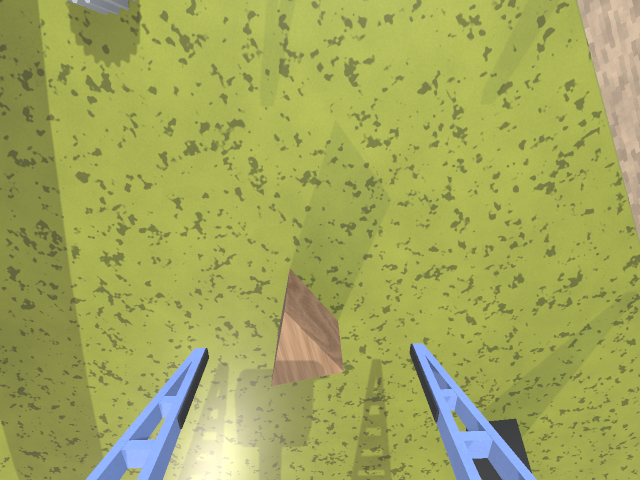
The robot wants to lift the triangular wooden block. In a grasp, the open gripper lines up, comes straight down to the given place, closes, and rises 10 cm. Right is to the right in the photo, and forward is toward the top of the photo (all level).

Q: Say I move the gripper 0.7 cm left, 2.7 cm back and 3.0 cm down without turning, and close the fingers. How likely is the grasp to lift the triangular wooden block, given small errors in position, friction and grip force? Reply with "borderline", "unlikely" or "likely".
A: borderline
